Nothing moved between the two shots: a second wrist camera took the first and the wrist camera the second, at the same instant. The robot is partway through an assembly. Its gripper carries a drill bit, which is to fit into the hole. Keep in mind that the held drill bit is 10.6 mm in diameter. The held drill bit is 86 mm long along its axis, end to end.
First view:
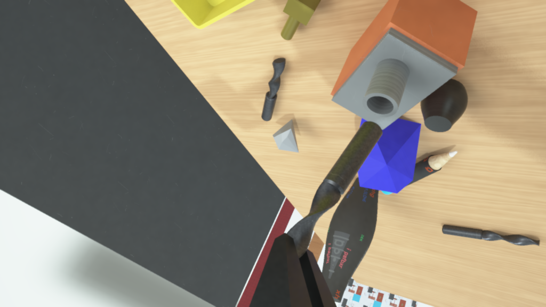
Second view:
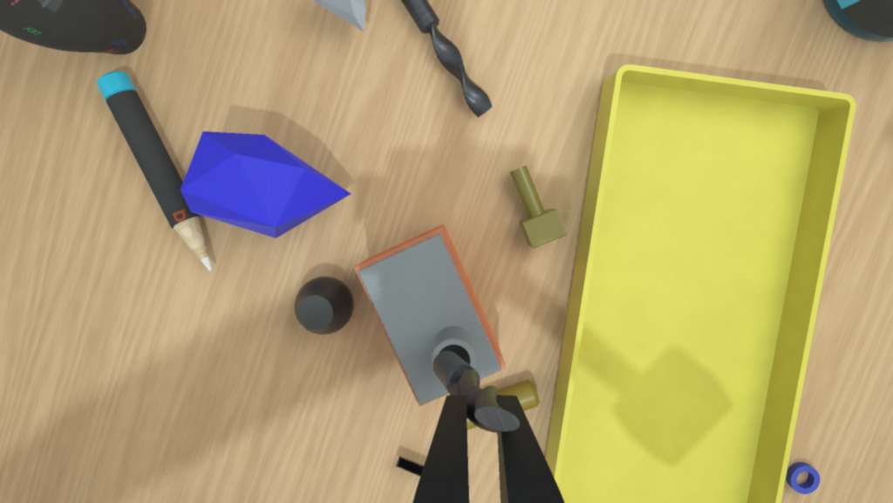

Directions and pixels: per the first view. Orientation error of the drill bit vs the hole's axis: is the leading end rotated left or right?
right

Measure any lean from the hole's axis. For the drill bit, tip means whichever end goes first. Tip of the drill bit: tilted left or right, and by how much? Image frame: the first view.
Right by 11°

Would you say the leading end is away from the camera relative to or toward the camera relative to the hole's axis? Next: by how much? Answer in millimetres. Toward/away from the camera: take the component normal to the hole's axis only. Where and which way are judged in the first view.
away, 3 mm
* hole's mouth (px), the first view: (379, 105)
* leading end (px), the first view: (373, 127)
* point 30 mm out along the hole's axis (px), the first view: (361, 154)
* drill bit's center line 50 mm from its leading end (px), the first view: (318, 208)
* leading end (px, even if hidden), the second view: (446, 365)
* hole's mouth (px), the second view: (453, 361)
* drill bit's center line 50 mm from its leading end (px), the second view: (469, 389)
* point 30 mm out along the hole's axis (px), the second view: (453, 385)
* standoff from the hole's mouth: 12 mm
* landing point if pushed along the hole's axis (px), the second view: (447, 356)
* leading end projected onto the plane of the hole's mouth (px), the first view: (379, 109)

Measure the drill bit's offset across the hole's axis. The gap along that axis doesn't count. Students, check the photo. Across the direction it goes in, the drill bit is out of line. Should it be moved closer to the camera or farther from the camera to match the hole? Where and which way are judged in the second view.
Farther

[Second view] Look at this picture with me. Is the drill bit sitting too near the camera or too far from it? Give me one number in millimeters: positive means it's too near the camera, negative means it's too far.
+2 mm
